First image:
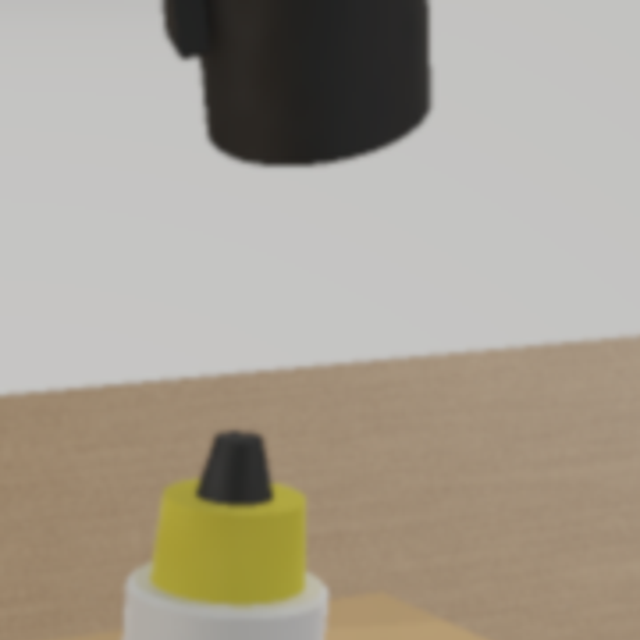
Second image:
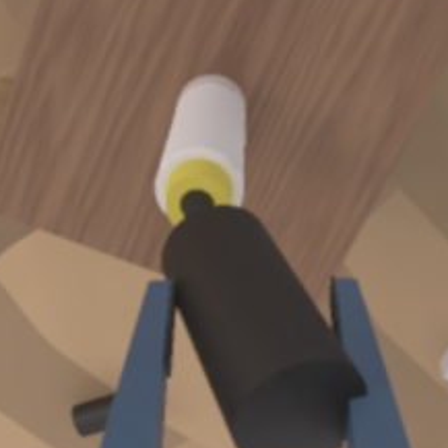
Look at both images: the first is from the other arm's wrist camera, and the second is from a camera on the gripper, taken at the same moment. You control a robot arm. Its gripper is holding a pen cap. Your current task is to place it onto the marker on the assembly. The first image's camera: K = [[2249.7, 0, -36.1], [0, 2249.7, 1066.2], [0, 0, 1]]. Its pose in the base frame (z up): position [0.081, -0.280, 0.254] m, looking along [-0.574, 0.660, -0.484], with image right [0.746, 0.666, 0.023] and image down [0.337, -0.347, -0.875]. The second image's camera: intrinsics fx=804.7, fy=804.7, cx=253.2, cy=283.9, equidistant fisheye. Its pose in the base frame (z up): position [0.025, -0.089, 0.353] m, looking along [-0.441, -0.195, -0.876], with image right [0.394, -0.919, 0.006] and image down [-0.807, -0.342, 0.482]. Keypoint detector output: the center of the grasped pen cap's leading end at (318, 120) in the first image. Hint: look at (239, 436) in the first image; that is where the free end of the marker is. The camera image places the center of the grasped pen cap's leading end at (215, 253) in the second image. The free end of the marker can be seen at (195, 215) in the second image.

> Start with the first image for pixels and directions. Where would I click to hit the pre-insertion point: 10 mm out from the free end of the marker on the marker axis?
(248, 325)
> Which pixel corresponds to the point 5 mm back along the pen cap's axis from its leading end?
(314, 60)
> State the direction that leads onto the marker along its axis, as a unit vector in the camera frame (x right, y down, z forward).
[-0.02, 0.87, 0.48]
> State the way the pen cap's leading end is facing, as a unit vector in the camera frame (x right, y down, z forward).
[0.17, 0.71, 0.68]
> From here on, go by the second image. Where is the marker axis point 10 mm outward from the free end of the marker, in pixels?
(192, 237)
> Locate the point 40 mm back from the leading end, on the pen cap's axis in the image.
(299, 412)
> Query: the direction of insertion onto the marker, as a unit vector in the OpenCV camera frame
[-0.01, -0.48, 0.88]
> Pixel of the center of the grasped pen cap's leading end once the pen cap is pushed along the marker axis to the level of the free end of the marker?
(220, 190)
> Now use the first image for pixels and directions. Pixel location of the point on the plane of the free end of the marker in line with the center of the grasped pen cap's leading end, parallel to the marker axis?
(287, 455)
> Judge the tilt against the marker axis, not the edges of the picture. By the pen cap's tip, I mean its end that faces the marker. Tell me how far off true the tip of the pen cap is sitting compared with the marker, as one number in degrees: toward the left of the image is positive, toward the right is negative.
-9°
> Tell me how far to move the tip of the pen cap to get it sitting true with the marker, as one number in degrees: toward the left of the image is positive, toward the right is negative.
9°
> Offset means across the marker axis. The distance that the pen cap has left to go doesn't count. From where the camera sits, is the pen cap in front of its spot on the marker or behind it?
in front
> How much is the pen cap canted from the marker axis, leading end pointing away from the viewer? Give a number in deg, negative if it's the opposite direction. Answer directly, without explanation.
16
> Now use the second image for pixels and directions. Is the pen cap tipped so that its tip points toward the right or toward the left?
Its tip points toward the left.
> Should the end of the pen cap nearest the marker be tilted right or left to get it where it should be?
right
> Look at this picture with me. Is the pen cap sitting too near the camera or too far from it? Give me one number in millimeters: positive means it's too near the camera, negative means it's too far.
+6.2 mm
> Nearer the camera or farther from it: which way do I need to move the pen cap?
Farther from it.
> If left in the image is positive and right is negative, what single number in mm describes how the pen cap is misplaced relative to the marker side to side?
-4.4 mm
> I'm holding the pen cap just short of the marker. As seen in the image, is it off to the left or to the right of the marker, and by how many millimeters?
To the right, 4.4 mm
